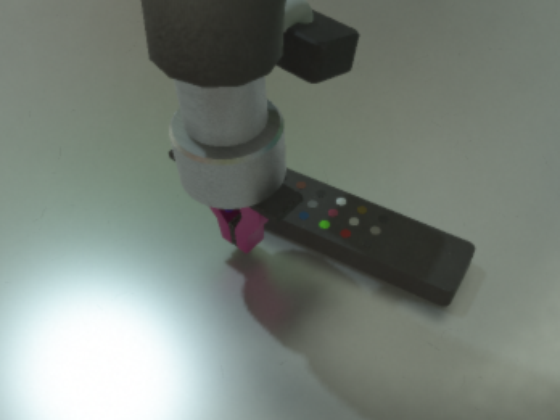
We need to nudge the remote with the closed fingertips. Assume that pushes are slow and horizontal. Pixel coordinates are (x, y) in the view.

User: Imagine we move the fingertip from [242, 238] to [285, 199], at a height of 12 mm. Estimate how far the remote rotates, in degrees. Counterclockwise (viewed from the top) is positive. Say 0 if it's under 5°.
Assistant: -17
